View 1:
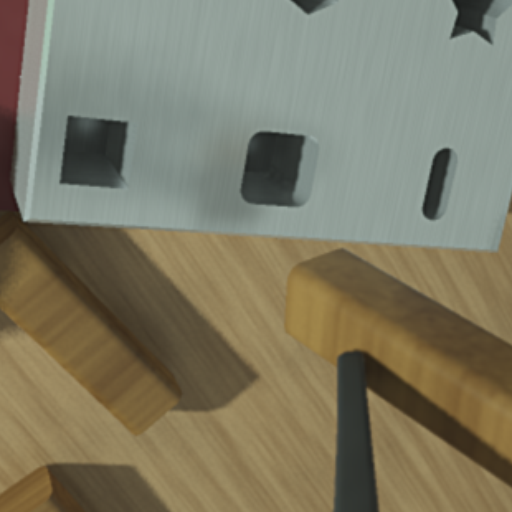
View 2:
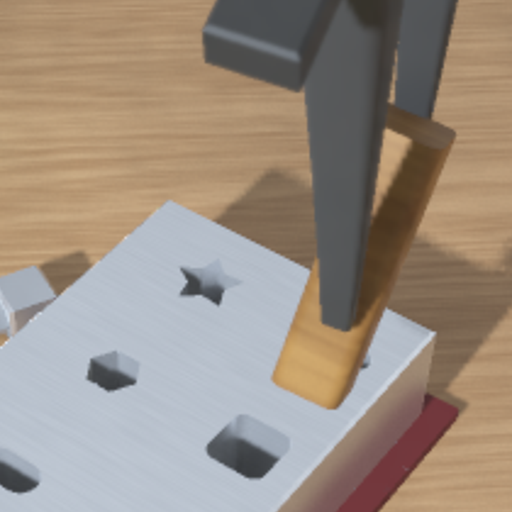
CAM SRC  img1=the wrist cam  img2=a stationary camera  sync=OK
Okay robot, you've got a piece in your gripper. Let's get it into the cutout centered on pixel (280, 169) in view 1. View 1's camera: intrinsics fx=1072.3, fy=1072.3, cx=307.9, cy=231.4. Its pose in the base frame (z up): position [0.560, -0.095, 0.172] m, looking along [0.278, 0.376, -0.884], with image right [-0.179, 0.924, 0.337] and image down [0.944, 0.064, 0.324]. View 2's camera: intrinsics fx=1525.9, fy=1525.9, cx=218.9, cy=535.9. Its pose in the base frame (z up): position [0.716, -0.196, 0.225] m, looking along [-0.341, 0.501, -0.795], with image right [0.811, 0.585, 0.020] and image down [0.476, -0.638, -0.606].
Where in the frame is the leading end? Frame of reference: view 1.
[317, 291]
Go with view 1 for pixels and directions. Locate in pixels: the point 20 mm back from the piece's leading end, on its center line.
[401, 344]
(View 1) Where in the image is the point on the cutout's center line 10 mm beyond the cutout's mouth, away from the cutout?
[297, 185]
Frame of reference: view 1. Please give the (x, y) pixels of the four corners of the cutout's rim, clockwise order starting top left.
[250, 129], [321, 137], [308, 208], [238, 203]
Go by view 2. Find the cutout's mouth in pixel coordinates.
[248, 446]
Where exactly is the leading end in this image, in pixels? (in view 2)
[312, 383]
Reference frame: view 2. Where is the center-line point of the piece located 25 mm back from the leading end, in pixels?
[358, 266]
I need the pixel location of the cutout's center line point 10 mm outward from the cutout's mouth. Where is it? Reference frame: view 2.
[250, 413]
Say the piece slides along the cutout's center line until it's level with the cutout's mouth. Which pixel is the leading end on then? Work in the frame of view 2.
[302, 477]
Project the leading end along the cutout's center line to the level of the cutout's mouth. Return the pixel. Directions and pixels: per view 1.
[267, 237]
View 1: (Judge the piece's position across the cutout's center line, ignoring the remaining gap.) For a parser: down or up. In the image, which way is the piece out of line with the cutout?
down
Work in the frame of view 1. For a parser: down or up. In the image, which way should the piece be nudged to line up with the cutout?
up
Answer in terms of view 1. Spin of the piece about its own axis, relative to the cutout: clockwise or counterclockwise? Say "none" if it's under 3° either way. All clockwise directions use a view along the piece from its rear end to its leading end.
Counterclockwise
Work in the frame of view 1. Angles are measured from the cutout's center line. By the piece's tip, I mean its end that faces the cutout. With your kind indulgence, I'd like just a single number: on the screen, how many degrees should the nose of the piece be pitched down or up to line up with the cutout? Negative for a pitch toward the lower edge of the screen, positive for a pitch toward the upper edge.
-8°
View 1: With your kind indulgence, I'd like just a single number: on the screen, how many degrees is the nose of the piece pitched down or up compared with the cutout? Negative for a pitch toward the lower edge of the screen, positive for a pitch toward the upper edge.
+8°
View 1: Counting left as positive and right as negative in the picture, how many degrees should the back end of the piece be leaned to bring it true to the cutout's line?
21°
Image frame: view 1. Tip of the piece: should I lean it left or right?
Right.
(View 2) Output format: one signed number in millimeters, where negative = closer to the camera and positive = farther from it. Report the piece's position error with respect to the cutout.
-7
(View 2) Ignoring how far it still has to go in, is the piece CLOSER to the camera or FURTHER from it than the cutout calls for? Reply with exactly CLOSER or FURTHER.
CLOSER
